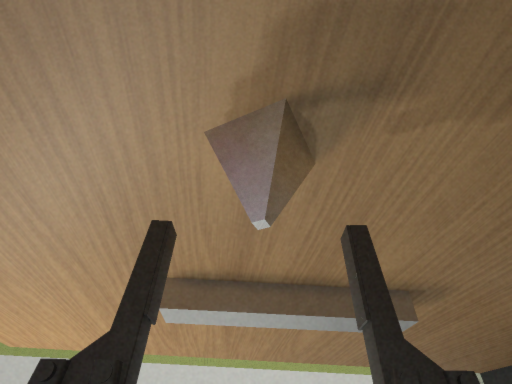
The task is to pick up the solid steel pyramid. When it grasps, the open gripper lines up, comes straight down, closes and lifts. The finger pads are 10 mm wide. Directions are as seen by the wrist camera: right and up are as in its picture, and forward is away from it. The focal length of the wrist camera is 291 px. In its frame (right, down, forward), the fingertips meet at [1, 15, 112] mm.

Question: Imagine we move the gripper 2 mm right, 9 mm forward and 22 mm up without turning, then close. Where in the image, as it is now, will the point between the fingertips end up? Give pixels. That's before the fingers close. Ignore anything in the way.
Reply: [263, 173]

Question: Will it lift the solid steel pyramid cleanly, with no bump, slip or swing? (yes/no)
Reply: no

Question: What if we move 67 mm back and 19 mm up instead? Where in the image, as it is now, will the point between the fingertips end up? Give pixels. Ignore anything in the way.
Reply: [262, 164]

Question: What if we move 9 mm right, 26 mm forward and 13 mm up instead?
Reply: [276, 194]
